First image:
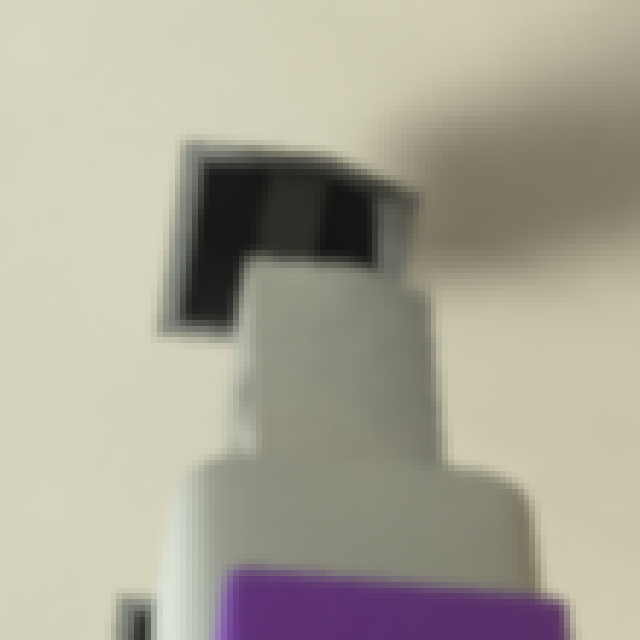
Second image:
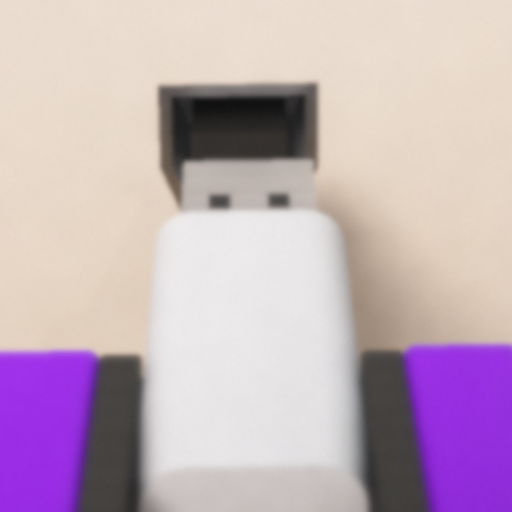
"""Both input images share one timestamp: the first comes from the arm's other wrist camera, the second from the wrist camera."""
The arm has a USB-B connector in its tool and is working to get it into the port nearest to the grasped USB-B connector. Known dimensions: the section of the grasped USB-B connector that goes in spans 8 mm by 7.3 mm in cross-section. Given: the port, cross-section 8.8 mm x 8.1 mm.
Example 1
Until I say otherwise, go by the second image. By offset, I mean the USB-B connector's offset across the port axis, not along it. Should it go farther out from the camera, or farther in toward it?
Farther in toward the camera, 1.5 mm.
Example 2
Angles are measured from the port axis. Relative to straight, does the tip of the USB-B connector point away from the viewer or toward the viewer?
toward
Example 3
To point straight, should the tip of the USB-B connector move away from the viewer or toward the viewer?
away
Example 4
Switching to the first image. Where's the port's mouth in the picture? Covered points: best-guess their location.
[288, 251]
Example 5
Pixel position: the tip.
[327, 338]
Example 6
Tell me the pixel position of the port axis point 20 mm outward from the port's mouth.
[282, 610]
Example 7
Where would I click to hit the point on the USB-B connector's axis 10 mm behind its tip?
[339, 519]
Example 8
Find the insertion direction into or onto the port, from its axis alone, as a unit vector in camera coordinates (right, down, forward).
[0.00, -0.57, 0.82]
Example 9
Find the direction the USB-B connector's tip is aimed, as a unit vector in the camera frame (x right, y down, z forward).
[-0.05, -0.58, 0.82]
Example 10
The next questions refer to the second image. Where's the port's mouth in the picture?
[239, 153]
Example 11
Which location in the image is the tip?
[249, 211]
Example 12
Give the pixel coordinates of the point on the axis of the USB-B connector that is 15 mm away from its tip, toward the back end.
[251, 338]
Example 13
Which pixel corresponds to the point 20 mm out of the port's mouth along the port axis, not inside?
[239, 296]
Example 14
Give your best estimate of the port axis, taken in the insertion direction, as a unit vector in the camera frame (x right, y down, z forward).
[-0.01, -0.27, 0.96]
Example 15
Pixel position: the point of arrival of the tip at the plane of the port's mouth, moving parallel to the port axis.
[248, 174]
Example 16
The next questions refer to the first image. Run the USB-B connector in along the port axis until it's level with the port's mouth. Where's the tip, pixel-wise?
[328, 243]
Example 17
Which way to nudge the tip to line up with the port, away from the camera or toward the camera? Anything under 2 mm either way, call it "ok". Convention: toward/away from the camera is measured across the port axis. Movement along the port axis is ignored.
ok
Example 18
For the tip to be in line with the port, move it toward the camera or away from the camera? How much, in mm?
Away, 0.4 mm
